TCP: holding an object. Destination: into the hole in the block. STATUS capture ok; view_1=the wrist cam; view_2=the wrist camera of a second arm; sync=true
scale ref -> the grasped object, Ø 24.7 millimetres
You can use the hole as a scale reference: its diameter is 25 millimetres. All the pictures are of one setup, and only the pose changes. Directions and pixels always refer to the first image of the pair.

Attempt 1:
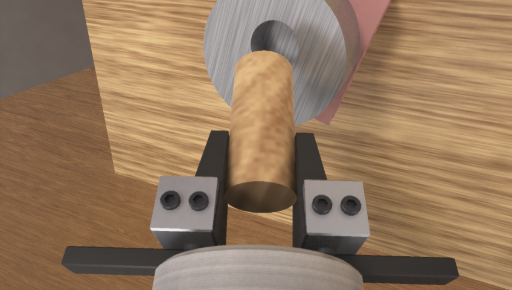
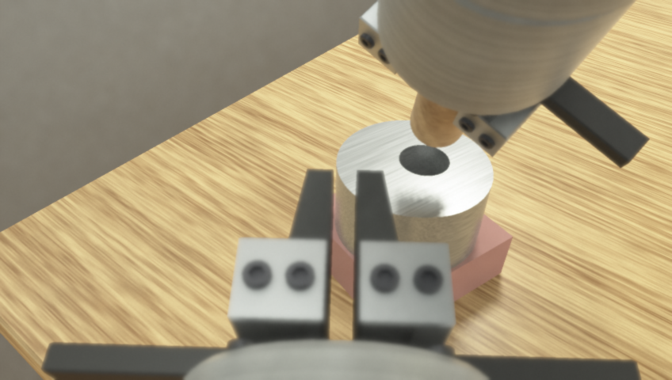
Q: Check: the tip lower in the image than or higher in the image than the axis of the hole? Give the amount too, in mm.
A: lower, 4.6 mm

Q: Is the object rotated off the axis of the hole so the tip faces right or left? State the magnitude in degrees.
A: left, 19 deg

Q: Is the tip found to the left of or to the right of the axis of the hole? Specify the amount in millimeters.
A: right, 5.5 mm
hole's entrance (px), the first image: (274, 46)
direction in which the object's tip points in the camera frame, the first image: [0.03, -0.83, 0.56]

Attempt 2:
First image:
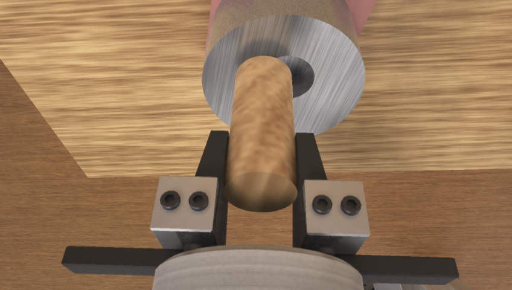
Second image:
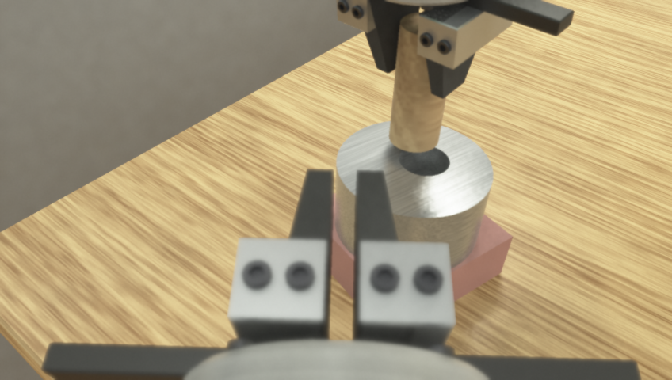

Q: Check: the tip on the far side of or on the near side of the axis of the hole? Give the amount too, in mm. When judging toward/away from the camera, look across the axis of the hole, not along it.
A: near side, 4.8 mm

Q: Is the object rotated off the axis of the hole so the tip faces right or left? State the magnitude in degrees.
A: 0 deg

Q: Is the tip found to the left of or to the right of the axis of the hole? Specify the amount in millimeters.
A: left, 10.4 mm
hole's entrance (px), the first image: (286, 78)
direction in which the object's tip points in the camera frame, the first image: [0.03, -0.76, 0.65]

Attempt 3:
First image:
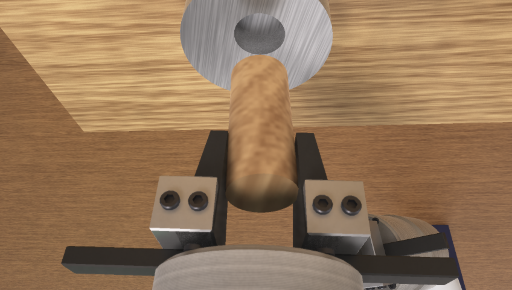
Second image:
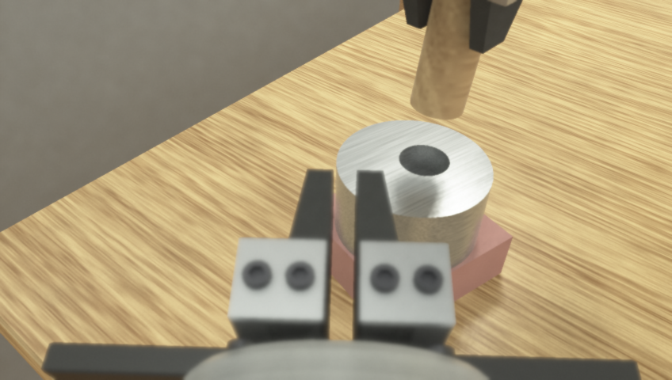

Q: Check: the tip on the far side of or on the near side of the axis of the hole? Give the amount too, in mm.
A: near side, 2.1 mm

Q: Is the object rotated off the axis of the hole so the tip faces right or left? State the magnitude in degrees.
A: left, 2 deg

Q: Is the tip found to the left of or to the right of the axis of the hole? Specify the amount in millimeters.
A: right, 0.6 mm
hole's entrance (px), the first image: (259, 35)
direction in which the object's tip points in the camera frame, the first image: [-0.01, -0.77, 0.63]

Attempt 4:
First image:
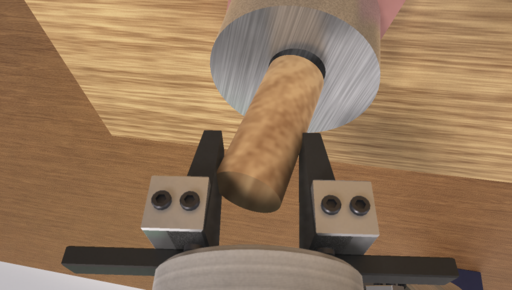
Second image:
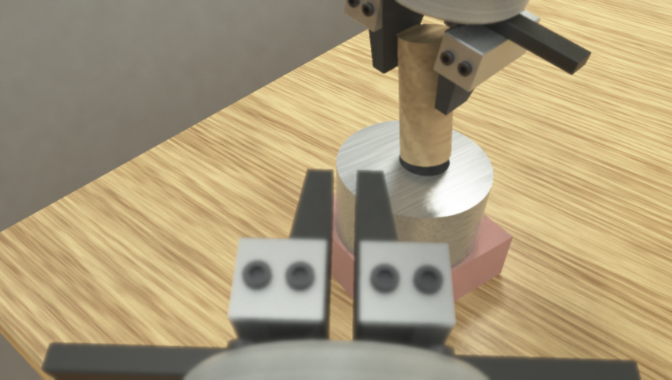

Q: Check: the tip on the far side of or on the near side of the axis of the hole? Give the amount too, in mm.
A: 0.0 mm

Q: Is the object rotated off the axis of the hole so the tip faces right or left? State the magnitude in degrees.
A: right, 9 deg

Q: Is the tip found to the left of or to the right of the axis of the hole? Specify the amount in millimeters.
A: 0.0 mm
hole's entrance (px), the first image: (296, 71)
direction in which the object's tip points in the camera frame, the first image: [0.34, -0.76, 0.55]
